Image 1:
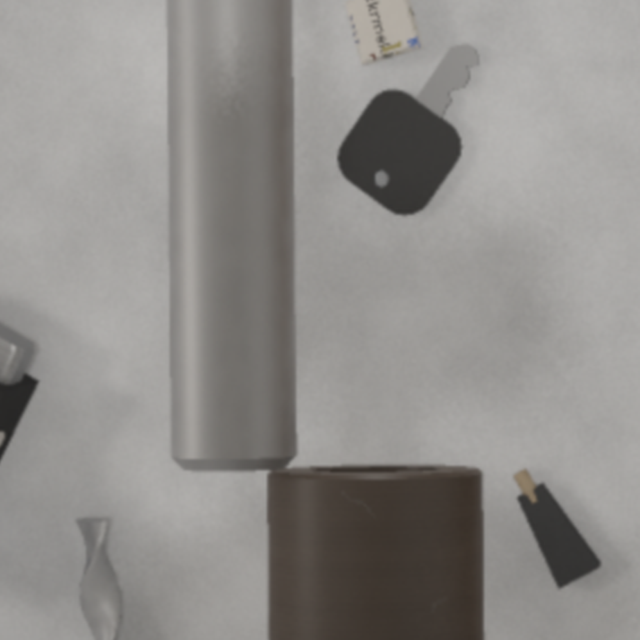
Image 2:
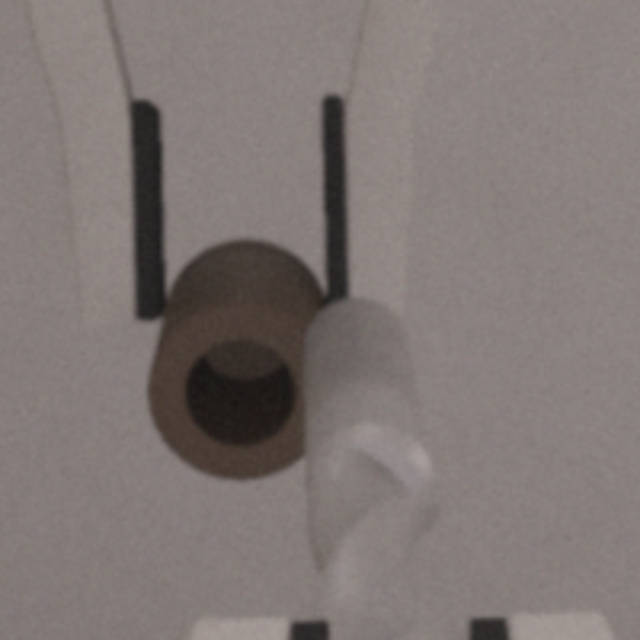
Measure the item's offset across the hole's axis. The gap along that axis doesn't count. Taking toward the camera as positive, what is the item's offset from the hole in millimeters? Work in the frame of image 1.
4.4 mm
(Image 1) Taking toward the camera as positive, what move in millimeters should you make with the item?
-4.4 mm
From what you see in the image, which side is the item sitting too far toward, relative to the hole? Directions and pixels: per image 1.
The left
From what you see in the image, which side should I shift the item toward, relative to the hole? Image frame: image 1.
The right
